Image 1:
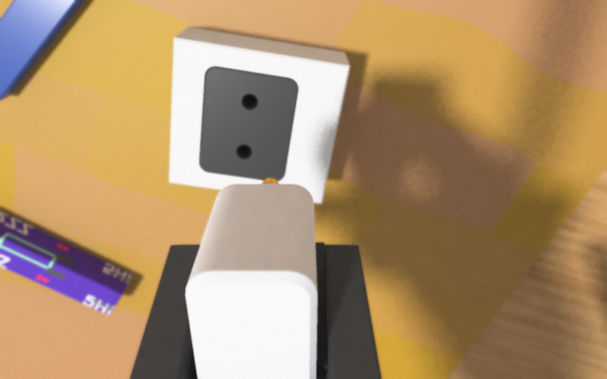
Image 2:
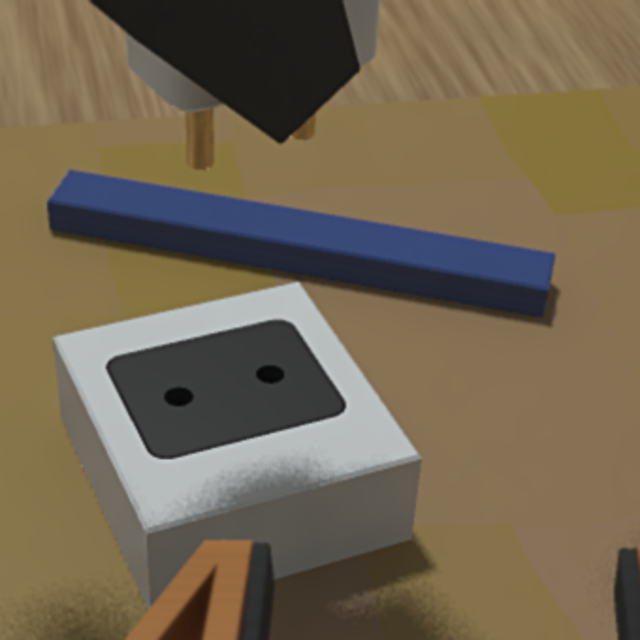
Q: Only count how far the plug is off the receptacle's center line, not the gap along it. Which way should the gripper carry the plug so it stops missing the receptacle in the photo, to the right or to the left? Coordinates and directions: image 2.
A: It should carry it to the left.
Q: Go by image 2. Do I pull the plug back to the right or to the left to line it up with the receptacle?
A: left
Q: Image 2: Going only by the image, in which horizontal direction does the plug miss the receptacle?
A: Rightward
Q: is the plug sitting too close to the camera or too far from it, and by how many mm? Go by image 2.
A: too close to the camera, 11.6 mm
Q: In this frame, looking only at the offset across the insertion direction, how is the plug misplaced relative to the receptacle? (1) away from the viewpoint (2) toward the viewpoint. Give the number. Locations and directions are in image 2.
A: 2
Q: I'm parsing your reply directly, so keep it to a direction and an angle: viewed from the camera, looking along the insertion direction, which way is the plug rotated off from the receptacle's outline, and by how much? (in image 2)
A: counterclockwise 9°
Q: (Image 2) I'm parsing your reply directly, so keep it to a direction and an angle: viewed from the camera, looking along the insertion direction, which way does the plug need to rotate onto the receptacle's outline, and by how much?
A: clockwise 9°
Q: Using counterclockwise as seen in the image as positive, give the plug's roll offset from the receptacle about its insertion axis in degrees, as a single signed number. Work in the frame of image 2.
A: 9
